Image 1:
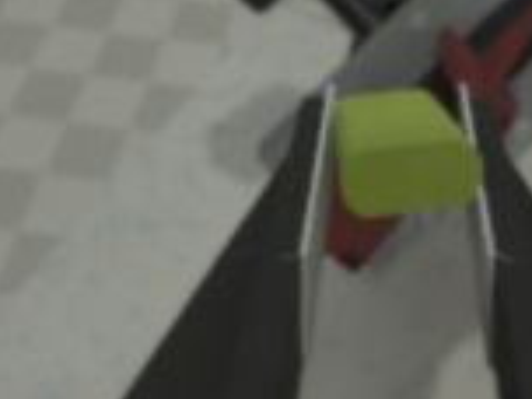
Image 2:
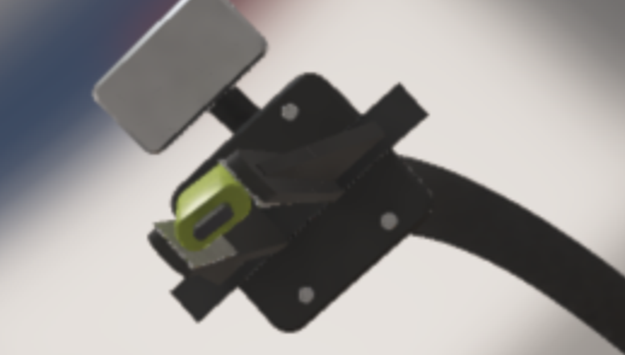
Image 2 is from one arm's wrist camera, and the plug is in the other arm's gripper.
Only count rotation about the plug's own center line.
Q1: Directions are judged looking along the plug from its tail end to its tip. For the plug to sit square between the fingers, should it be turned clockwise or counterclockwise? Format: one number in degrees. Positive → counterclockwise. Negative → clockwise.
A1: -6
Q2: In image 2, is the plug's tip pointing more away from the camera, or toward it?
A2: toward
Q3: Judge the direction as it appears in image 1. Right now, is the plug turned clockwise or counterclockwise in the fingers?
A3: counterclockwise
